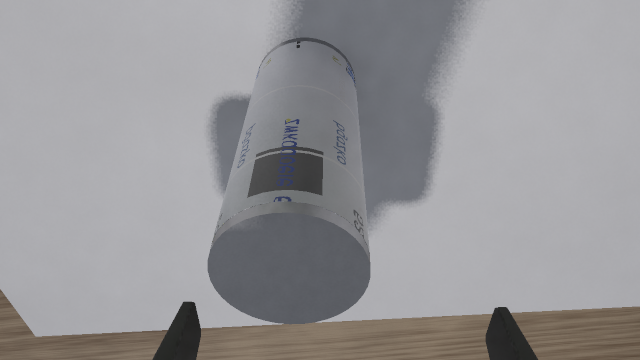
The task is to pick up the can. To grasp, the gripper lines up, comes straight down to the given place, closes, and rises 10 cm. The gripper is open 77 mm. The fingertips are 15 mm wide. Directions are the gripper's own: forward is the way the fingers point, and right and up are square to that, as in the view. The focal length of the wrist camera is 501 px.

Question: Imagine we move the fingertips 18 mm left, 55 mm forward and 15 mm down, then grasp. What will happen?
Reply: It's held firmly, and lifts cleanly.
